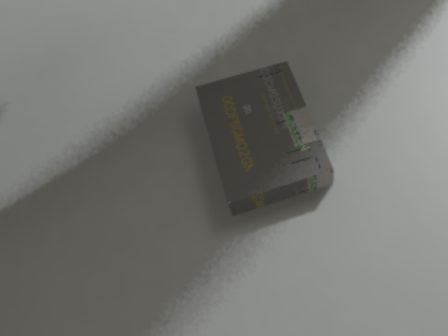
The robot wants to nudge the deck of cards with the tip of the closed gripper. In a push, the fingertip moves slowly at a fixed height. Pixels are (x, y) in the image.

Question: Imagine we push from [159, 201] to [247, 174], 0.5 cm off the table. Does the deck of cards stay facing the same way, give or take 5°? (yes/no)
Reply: no
